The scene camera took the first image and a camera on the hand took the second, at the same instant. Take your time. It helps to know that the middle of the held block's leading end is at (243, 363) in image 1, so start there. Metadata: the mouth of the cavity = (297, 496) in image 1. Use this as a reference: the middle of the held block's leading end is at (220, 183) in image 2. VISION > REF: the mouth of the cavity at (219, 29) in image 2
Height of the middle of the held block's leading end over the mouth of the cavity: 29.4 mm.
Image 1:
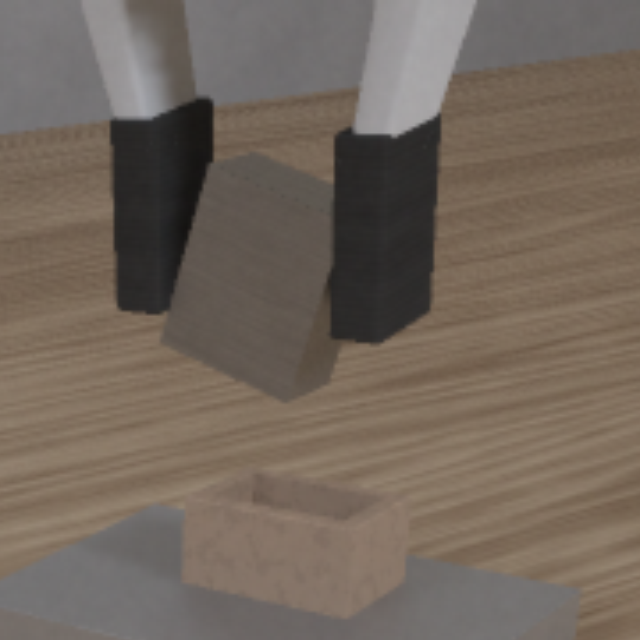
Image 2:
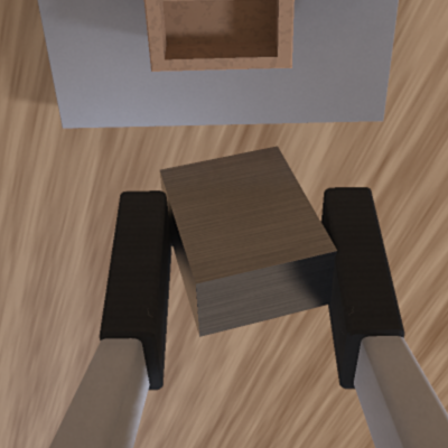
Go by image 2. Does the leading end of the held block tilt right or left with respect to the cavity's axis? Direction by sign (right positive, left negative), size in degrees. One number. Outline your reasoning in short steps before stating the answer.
Leading end at (220, 183)
30 mm back along its center line: (265, 289)
If it were straight, that would be at (220, 295)
The difference has a component of 45.0 px right
At about 5.54 px/mm, that's 45.0 / 5.54 = 8.1 mm
Its back end leans asin(8.1 / 30) = 16° that way, so its leading end points left
=> -16
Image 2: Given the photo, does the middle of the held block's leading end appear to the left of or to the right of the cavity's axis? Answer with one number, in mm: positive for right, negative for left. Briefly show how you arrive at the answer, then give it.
Leading end at (220, 183), cavity at (219, 29)
Gap along the axis ≈ 29.4 mm
Pushed straight in, it lands at (220, 104)
Its miss has a component of 0.6 px right
Scale that way ≈ 4.09 px/mm
Offset = 0.6 / 4.09 = 0.1 mm
=> 0.1
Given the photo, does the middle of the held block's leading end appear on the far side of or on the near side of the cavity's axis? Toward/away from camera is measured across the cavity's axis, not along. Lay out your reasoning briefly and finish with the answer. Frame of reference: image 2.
Image 2: leading end at (220, 183), cavity at (219, 29)
Image 1: leading end at (243, 363), cavity at (297, 496)
Let g be the gap along the axis, d the offset away from image 2's camera, and s the offset to the right in image 2
s ≈ 0.1 mm
In image 2 it looks 33.2 mm out along the axis: 0.49 g + 0.87 d = 33.2
In image 1 it looks 22.1 mm out along the axis: 0.95 g - 0.27 d - 0.15 s = 22.1
Solving: g = 29.4 mm, d = 21.6 mm
=> Far side
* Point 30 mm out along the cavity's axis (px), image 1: (308, 334)
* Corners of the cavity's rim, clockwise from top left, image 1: (211, 495), (254, 473), (385, 497), (344, 520)
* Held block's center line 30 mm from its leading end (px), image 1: (296, 192)
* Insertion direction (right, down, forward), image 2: [0.02, -0.55, 0.84]
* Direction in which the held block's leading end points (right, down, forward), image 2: [-0.25, -0.52, 0.82]
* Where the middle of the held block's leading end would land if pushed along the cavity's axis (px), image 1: (235, 527)
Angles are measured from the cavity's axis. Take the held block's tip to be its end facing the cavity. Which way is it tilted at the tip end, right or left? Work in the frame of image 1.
left
